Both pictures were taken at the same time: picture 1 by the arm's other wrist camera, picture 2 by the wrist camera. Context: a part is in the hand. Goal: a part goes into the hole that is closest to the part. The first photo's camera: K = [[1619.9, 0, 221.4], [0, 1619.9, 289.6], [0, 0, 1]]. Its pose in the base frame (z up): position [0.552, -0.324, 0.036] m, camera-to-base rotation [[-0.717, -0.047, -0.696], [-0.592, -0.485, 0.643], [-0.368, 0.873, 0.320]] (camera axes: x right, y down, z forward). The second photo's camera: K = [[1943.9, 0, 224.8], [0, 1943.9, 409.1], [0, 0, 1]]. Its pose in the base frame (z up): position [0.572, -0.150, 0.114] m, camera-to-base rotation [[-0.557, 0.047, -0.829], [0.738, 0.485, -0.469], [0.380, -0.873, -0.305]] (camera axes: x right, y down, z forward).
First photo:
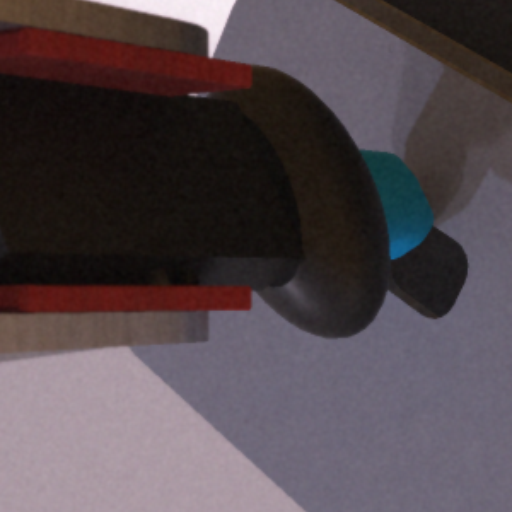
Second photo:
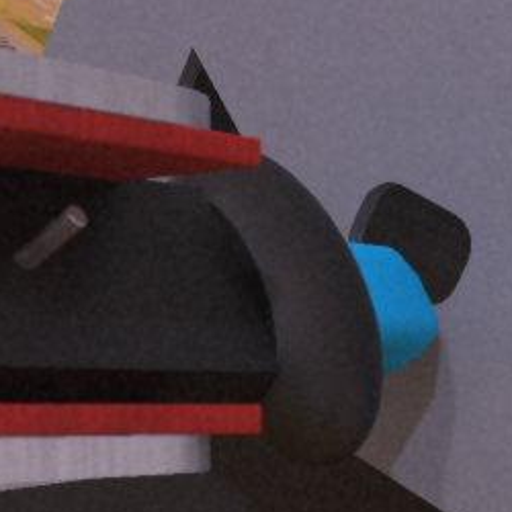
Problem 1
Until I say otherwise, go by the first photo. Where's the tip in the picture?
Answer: (407, 207)

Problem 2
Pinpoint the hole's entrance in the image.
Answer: (420, 265)

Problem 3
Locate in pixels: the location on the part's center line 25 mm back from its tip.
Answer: (256, 196)

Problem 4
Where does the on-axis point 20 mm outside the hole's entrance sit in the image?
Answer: (288, 253)

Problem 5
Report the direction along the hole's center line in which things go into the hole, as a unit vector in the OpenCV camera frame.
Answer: [0.72, 0.05, 0.70]

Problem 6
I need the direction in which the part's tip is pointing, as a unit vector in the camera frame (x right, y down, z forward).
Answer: [0.64, 0.00, 0.77]

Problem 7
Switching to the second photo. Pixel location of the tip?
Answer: (407, 311)

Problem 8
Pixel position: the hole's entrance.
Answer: (408, 243)

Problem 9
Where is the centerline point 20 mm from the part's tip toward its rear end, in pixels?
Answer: (265, 301)

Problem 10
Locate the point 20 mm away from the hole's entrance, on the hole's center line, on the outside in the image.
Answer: (288, 238)

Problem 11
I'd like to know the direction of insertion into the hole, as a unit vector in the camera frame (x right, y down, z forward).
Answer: [0.56, -0.05, 0.83]

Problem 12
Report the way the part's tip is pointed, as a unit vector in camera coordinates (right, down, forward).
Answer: [0.64, 0.00, 0.77]

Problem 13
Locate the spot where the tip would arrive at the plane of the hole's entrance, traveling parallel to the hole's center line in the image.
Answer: (416, 310)

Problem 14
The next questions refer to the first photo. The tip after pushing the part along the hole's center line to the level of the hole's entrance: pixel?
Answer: (417, 208)

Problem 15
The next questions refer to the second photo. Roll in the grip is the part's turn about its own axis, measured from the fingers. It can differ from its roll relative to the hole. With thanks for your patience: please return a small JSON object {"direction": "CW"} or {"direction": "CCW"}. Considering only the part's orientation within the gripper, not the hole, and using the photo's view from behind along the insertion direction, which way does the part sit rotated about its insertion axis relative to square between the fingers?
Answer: {"direction": "CCW"}

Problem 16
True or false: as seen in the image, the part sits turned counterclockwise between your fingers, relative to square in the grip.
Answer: True

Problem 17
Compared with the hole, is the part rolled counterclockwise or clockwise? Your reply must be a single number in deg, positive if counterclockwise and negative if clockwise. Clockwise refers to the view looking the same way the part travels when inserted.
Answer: -32

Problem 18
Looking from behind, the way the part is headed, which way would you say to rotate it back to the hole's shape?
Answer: Counterclockwise.

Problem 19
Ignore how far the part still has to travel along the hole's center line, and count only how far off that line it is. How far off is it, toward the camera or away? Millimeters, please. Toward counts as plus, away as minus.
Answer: +1 mm

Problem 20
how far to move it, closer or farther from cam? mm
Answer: farther, 1 mm

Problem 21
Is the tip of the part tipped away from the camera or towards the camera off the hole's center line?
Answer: Towards

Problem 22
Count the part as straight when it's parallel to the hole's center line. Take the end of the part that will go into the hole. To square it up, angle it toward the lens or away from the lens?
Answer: Away from the lens

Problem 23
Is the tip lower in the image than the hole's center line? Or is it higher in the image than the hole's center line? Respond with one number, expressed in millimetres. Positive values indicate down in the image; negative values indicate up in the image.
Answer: 6

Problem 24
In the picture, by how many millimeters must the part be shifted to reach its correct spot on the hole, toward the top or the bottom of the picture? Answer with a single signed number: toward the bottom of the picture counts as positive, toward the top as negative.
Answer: -6 mm

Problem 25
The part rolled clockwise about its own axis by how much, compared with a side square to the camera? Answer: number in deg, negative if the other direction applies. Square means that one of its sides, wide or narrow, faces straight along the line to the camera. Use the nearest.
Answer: -34
